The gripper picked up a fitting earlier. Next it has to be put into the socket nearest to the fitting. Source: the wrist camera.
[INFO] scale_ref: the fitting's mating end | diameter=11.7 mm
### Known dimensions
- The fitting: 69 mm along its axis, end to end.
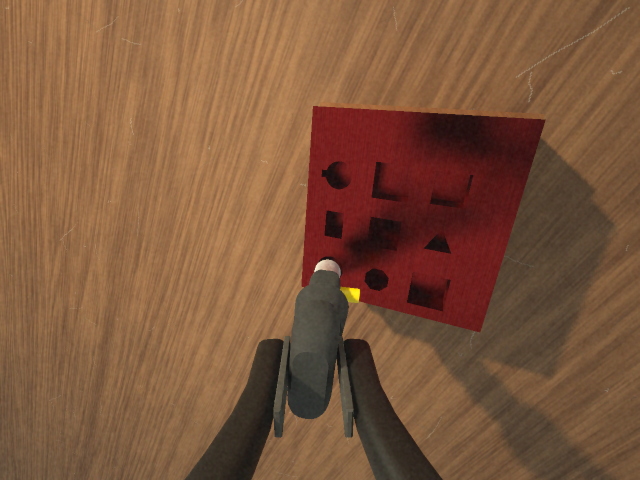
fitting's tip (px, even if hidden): (327, 270)
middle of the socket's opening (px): (329, 269)
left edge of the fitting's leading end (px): (315, 270)
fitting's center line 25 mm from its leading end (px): (323, 298)
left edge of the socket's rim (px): (317, 267)
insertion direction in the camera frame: [0.37, -0.31, 0.88]
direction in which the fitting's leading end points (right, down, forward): [0.11, -0.34, 0.93]
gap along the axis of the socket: 0.28 cm
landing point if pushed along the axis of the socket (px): (329, 268)
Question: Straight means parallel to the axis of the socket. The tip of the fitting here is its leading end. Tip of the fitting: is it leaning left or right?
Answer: Left.
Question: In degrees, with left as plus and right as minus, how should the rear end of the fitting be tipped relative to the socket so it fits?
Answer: +15°
